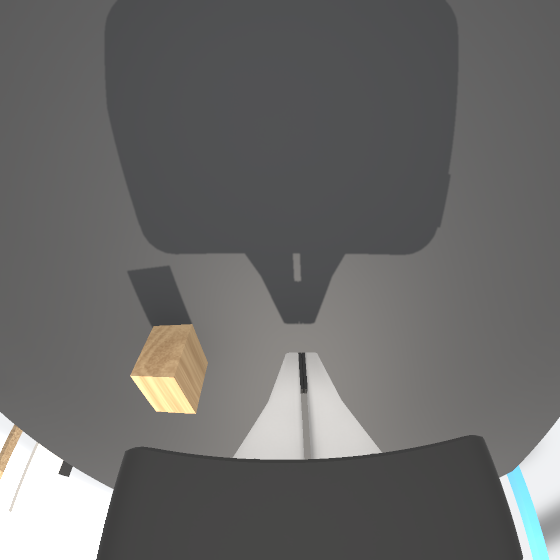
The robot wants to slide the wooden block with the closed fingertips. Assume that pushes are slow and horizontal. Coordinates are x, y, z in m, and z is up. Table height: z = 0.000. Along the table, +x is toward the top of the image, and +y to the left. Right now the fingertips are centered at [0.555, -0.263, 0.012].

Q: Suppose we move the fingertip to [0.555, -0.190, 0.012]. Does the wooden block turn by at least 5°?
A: Yes
